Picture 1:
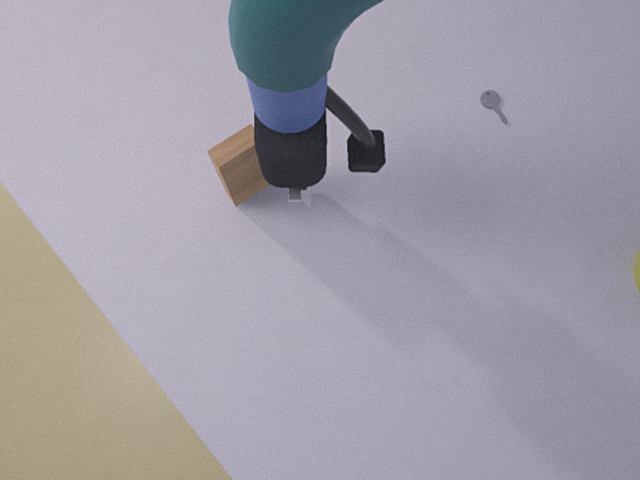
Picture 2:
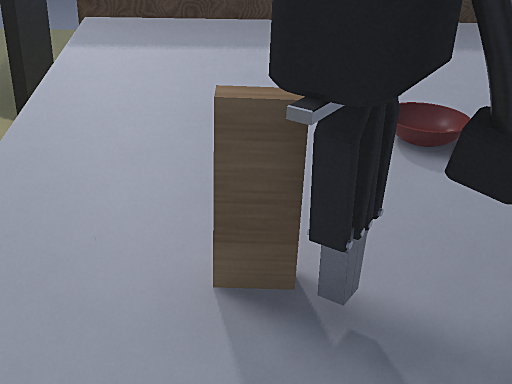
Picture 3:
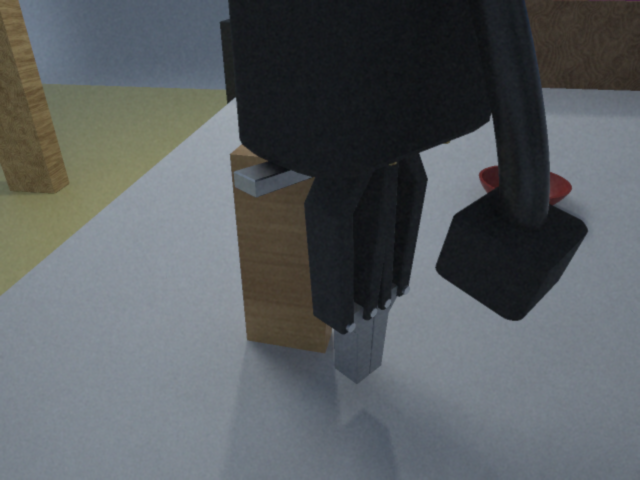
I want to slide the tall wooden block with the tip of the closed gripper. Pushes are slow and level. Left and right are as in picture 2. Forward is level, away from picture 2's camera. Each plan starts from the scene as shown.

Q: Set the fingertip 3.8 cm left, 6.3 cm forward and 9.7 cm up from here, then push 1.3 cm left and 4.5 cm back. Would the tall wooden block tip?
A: Yes.

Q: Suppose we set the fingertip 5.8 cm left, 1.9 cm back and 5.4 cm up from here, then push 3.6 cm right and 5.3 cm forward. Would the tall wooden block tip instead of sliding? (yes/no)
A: yes
